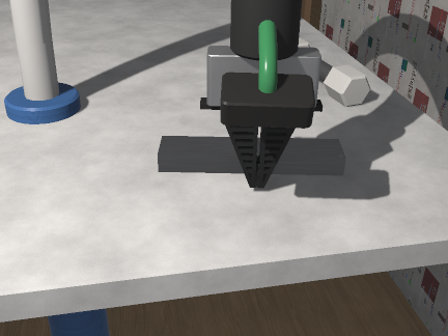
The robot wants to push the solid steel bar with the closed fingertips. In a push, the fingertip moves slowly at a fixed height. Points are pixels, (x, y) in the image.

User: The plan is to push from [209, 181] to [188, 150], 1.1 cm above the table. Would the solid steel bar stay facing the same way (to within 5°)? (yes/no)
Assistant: no
